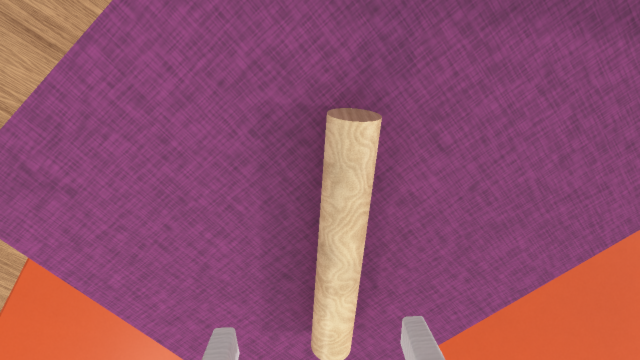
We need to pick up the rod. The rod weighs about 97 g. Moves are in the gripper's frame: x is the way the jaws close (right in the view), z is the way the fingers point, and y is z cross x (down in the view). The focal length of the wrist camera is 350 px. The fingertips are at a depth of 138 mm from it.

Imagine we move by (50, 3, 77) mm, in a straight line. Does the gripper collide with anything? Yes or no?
No

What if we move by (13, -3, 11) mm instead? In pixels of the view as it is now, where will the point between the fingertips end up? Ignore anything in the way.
(348, 307)

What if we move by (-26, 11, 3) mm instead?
(258, 353)
